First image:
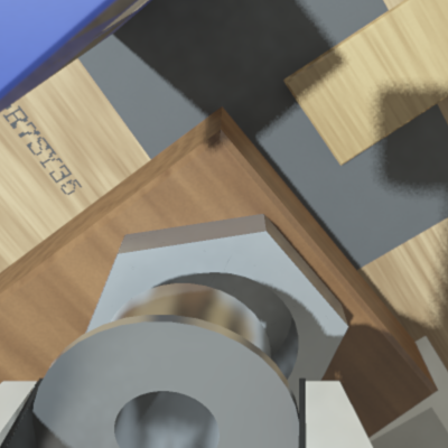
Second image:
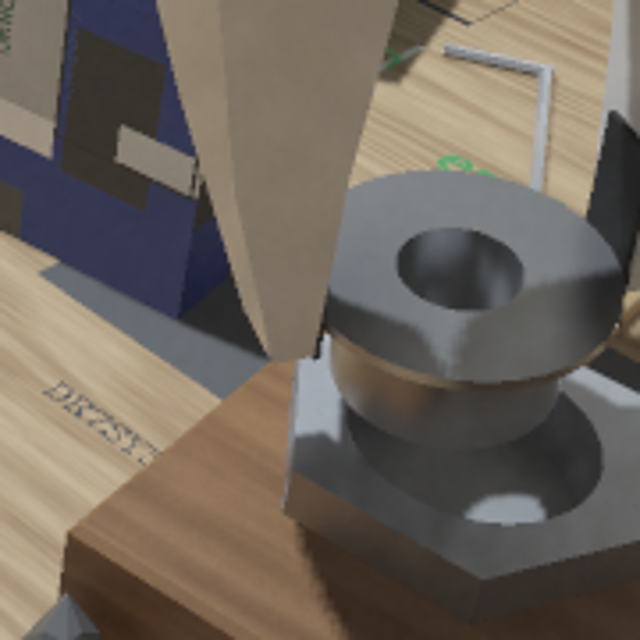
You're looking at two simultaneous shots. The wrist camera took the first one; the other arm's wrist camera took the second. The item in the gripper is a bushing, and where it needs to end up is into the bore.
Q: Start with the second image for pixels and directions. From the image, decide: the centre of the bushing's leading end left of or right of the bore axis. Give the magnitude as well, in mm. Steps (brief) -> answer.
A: Leading end at (443, 365), bore at (474, 430)
Gap along the axis ≈ 9.5 mm
Pushed straight in, it lands at (431, 408)
Its miss has a component of 47.1 px left
Scale that way ≈ 6.05 px/mm
Offset = 47.1 / 6.05 = 7.8 mm
Answer: Left, 7.8 mm

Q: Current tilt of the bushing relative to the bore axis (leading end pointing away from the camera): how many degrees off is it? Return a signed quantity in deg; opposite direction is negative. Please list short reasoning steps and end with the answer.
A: If it were straight, the bushing would be seen about 53° from end-on
It's seen about 47° from end-on
Its tail end leans 53 - 47 = 6° toward the camera, so its leading end points away from the camera
Answer: 6

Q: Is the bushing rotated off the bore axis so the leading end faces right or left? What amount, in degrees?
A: Right, 4°

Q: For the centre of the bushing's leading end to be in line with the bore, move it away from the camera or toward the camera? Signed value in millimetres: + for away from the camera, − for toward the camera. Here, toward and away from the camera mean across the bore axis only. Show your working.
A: The second image: leading end at (443, 365), bore at (474, 430)
The first image: leading end at (187, 354), bore at (212, 349)
Let g be the gap along the axis, d the offset away from the second image's camera, and s the offset to the right in the second image
s ≈ -7.8 mm
In the second image it looks 8.8 mm out along the axis: 0.78 g + 0.63 d + 0.01 s = 8.8
In the first image it looks 1.0 mm out along the axis: 0.61 g - 0.68 d + 0.41 s = 1.0
Solving: g = 9.5 mm, d = 2.3 mm
Answer: -2.3

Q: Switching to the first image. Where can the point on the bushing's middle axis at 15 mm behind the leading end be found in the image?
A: (173, 406)

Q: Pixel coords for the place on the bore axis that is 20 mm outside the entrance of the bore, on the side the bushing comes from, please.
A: (209, 411)

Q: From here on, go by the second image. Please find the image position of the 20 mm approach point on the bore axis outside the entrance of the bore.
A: (502, 338)

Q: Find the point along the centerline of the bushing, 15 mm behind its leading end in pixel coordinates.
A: (455, 298)

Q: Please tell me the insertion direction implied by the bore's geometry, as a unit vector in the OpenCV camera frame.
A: [-0.12, 0.82, 0.56]

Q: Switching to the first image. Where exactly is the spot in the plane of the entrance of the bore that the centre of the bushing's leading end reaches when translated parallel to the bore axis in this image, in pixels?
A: (190, 329)

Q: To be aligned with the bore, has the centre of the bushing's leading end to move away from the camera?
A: Yes

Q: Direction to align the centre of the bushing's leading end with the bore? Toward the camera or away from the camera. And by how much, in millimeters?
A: Away, 5.9 mm
